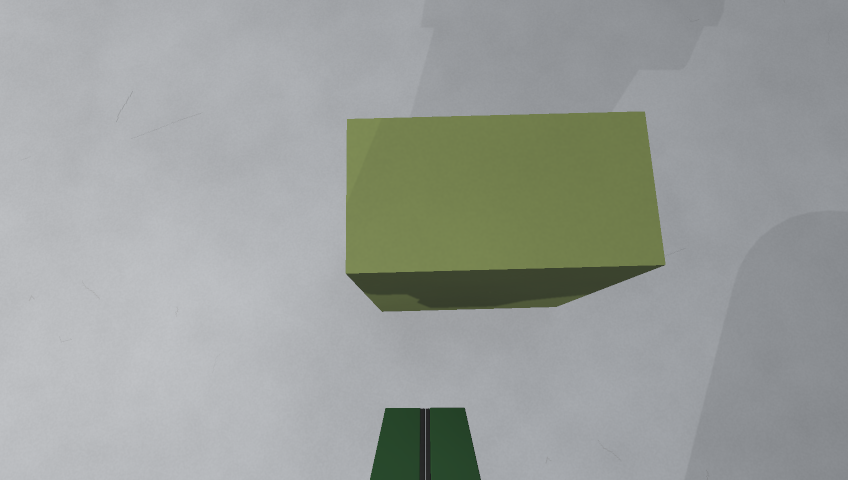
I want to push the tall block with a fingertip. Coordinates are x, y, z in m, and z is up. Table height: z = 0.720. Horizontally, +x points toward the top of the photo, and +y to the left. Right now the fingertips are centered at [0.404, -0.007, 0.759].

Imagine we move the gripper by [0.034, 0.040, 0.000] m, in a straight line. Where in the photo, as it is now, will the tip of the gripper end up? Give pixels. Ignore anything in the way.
[283, 310]

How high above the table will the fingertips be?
0.039 m

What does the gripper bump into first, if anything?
Nothing

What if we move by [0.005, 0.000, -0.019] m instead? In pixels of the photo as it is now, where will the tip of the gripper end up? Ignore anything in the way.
[426, 409]

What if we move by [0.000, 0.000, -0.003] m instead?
[425, 436]
